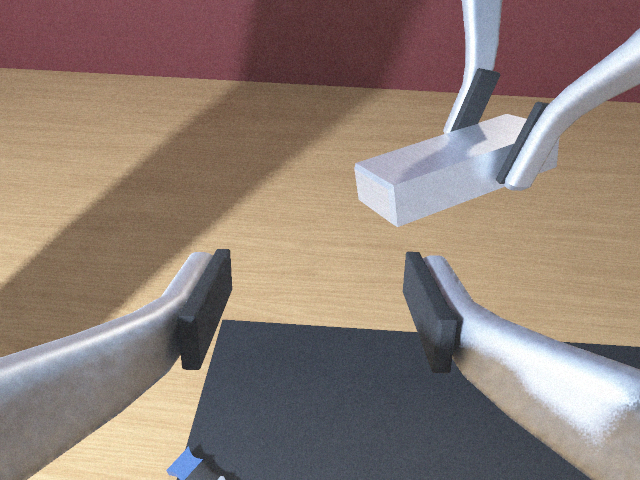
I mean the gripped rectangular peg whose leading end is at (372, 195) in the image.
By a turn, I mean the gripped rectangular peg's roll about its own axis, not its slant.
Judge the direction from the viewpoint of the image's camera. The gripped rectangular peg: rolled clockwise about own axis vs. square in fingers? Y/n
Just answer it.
no
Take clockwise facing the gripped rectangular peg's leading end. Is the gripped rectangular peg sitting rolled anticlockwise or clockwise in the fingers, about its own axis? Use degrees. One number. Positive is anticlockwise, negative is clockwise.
12
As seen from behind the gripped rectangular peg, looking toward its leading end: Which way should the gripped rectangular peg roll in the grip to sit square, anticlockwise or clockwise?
anticlockwise
